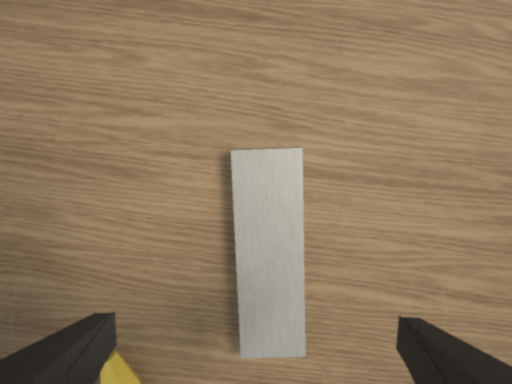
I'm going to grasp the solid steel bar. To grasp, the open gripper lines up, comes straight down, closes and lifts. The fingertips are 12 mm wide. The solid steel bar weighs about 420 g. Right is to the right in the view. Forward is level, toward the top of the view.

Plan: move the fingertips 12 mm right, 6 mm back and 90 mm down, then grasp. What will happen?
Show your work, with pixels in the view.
Open fingertips: (196, 253) and (360, 256)
Their height above the table: 6 mm
Way in: clear.
The fingers overlap it by 7 mm from their tips.
Width at the pads: 37 mm
Once gripped, the pads press on it head-on.
Weight: about 420 g
Center of mass: (269, 255), 0 mm horizontally from the middle of where it's gripped
The pads can hold that.
Answer: It's held firmly, and lifts cleanly.
